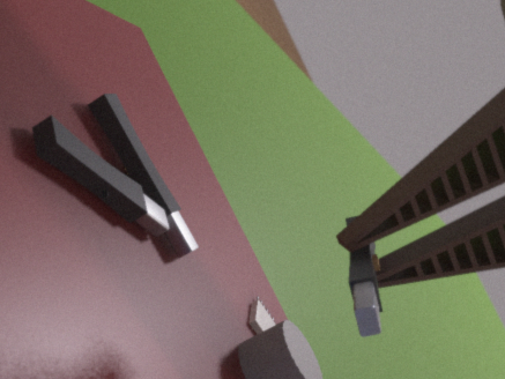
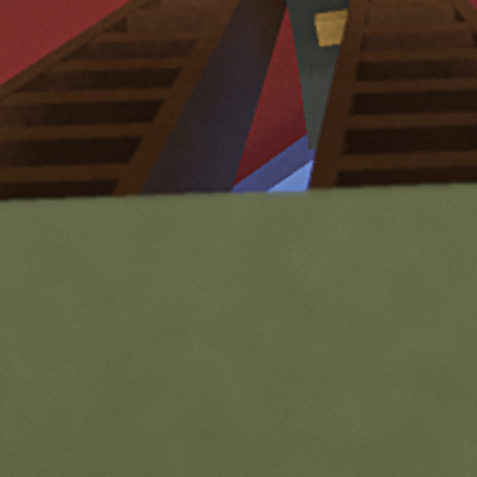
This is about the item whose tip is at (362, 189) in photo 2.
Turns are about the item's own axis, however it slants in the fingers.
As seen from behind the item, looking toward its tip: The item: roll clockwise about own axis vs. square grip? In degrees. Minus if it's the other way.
-7
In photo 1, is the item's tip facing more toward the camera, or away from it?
Toward
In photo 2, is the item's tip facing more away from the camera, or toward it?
Away
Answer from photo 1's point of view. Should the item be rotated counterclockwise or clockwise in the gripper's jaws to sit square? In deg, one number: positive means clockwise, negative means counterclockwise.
-7
